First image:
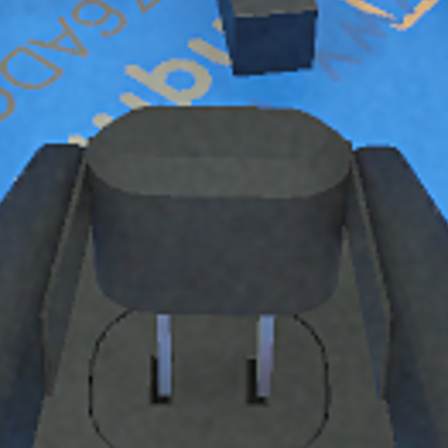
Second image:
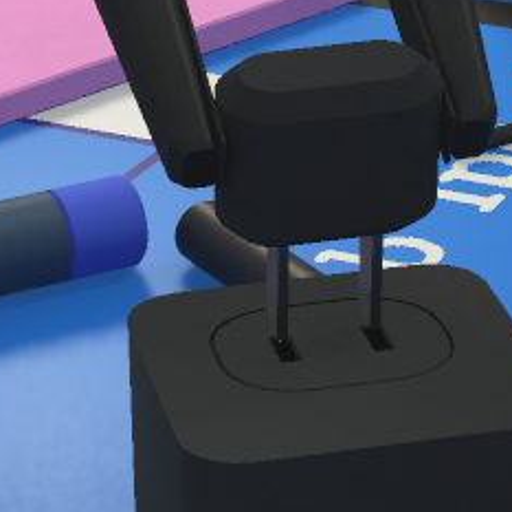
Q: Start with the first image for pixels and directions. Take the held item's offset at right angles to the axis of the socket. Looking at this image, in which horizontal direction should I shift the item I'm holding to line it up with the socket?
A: To the left.

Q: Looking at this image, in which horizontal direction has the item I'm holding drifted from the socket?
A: To the right.

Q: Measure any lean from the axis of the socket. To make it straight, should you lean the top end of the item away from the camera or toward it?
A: toward

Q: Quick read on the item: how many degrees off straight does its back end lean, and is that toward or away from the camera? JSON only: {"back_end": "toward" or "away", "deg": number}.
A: {"back_end": "away", "deg": 10.5}

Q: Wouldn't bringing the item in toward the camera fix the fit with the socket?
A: No

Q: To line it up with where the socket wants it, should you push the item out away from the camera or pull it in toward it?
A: Push out
